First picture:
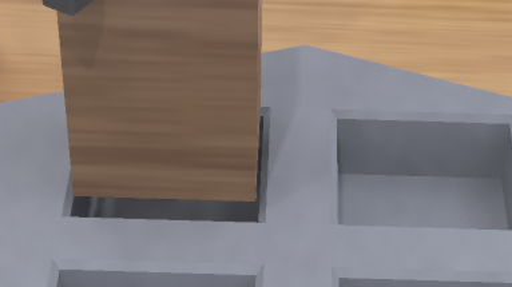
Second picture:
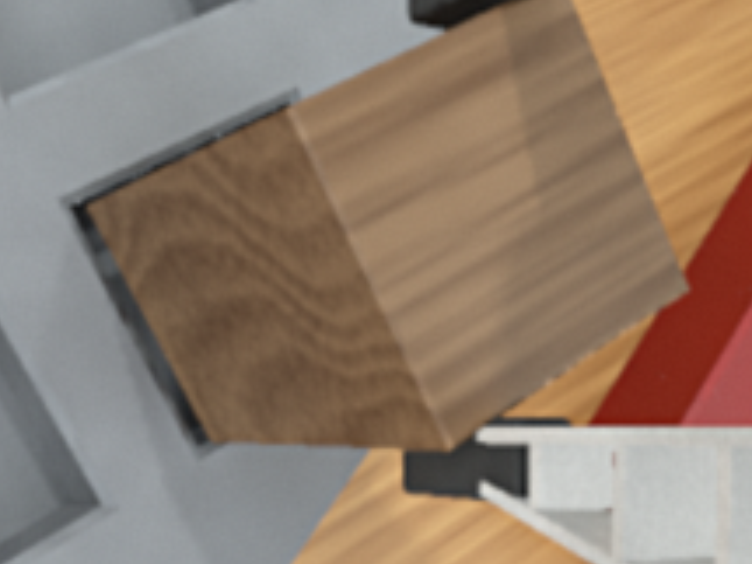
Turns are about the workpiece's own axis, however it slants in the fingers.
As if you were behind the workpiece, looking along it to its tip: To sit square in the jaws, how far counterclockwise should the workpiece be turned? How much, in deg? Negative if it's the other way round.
-30

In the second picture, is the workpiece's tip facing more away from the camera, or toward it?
away

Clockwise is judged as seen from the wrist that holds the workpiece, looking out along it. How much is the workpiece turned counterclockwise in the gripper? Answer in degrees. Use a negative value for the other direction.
30
